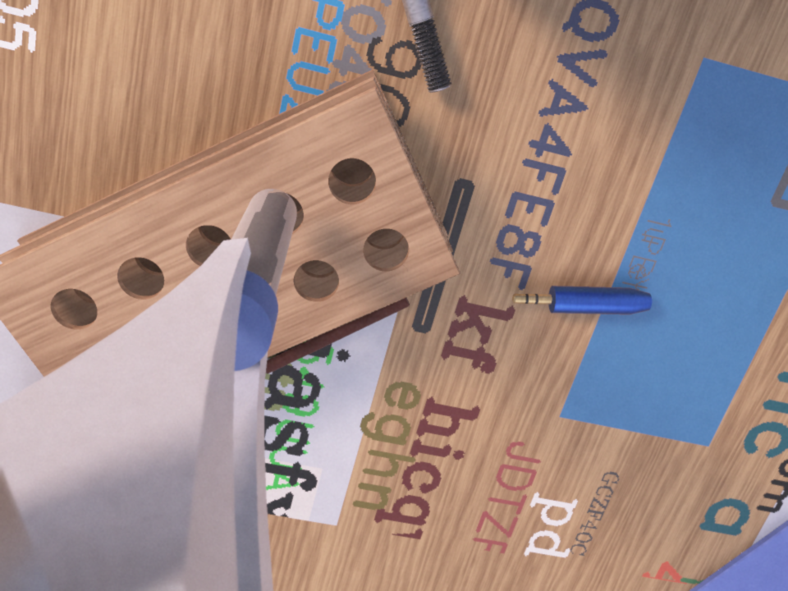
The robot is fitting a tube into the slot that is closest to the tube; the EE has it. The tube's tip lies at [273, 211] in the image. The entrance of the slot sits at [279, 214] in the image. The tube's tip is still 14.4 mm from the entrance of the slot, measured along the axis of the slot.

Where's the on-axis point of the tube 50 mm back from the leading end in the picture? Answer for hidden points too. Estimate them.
[247, 277]
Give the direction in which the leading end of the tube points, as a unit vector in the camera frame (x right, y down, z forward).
[-0.05, -0.37, 0.93]
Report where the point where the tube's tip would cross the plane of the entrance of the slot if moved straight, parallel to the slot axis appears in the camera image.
[278, 195]
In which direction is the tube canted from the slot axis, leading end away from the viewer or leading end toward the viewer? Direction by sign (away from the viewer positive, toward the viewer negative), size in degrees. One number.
2
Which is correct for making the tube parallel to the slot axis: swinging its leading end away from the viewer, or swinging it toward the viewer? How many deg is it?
Toward, 2 degrees
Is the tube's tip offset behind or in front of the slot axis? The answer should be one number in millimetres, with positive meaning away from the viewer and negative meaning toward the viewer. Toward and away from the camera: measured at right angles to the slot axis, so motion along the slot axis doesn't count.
-5
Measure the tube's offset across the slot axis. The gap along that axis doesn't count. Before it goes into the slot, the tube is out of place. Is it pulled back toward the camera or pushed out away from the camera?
Pulled back
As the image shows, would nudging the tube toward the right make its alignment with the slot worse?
No
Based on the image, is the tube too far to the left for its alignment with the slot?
Yes
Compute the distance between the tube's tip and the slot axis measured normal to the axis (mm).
6 mm
